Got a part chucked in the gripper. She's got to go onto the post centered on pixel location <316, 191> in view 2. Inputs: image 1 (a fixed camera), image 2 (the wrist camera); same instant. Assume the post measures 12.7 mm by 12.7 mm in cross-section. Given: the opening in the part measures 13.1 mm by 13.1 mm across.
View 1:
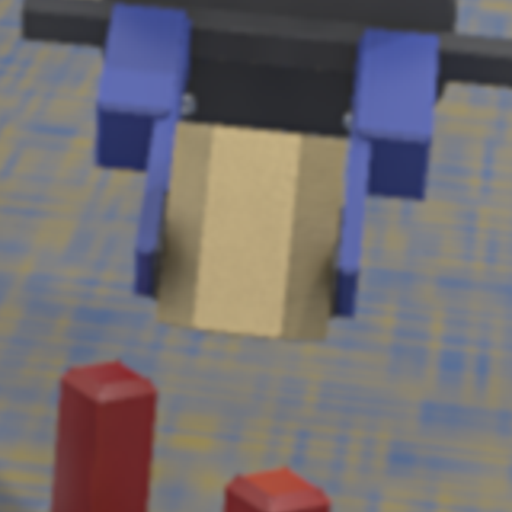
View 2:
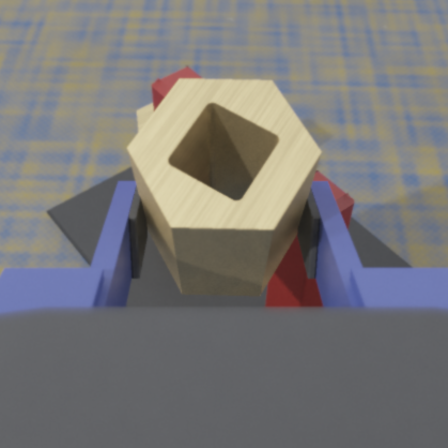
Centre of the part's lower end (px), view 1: (240, 331)
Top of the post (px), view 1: (110, 372)
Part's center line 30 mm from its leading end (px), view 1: (258, 158)
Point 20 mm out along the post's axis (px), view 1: (119, 260)
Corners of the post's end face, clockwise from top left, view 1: (67, 366), (119, 357), (152, 379), (100, 387)
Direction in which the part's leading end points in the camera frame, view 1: [-0.11, 0.99, -0.11]
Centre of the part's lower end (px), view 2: (222, 233)
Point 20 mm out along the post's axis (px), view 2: (328, 123)
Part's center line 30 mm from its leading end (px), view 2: (223, 163)
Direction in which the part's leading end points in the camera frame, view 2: [0.01, 0.42, 0.91]
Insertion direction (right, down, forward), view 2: [0.00, 0.67, 0.74]
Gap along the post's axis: 4.1 mm
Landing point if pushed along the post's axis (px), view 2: (222, 245)
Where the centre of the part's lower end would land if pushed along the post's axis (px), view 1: (238, 354)
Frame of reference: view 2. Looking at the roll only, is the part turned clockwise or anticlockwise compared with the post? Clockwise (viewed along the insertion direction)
Anticlockwise
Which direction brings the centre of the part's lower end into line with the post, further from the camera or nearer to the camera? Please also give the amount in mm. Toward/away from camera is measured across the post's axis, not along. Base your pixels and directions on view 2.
Further, 17.8 mm
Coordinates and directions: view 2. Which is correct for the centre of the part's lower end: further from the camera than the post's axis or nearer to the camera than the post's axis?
Nearer
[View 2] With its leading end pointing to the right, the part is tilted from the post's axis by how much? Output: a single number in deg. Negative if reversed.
-2
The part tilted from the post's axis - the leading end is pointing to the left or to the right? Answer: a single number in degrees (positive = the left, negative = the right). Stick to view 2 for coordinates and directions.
2
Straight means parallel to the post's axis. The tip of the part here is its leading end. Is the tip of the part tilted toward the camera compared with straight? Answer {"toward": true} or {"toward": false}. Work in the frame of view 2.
{"toward": false}
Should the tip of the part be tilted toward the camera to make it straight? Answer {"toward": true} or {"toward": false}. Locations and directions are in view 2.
{"toward": true}
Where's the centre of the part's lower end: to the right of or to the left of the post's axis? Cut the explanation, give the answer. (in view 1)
Right
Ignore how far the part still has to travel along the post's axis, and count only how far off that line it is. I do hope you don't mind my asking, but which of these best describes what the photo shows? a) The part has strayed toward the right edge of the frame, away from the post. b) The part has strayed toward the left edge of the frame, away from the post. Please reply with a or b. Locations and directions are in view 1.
a
